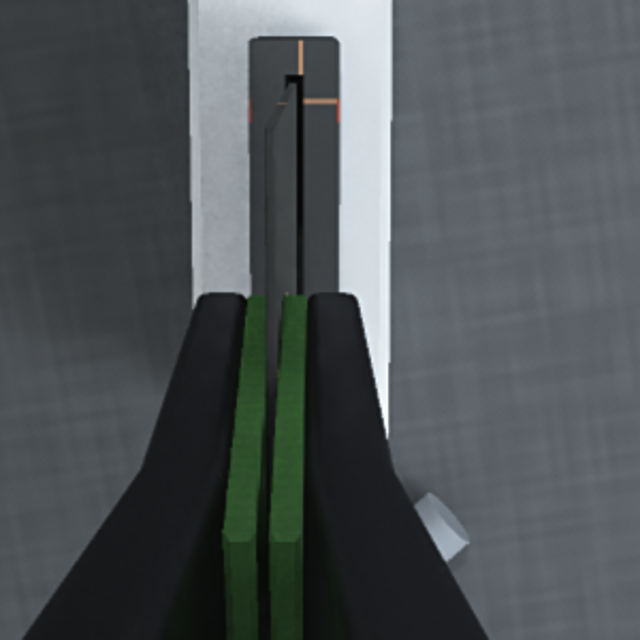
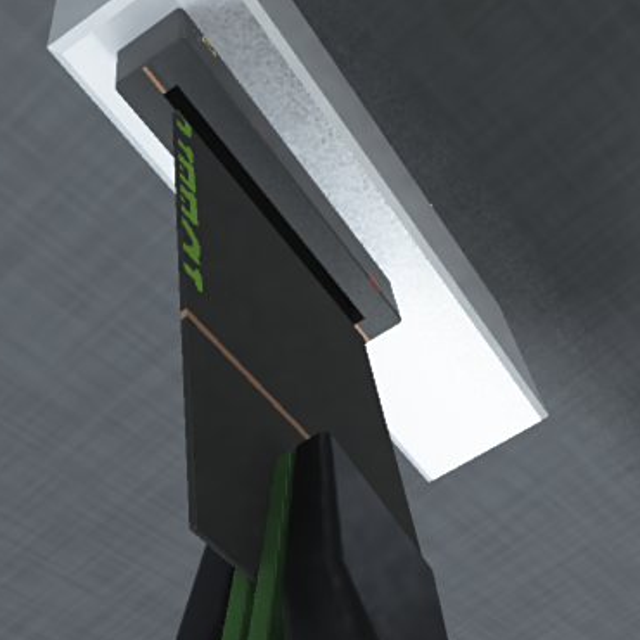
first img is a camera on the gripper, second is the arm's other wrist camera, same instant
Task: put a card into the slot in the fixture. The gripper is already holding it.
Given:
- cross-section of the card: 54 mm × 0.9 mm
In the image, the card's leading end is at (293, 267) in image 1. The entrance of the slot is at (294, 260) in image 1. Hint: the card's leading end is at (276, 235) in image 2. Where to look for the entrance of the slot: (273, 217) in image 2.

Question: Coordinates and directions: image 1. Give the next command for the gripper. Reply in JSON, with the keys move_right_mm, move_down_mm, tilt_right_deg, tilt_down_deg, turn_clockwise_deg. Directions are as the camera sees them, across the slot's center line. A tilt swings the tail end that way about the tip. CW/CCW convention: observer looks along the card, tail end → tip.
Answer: {"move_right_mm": 0.0, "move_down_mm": 0.0, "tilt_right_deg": 0, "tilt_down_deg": 0, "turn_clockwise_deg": 0}
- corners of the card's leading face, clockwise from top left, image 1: (290, 92), (296, 92), (297, 435), (291, 435)
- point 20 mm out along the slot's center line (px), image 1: (291, 286)
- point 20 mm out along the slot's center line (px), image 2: (285, 281)
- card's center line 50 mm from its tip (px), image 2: (313, 434)
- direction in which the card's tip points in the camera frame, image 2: [-0.16, -0.64, 0.76]
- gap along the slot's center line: 6.1 mm
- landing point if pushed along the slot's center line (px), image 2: (273, 216)
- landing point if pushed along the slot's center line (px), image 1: (294, 260)
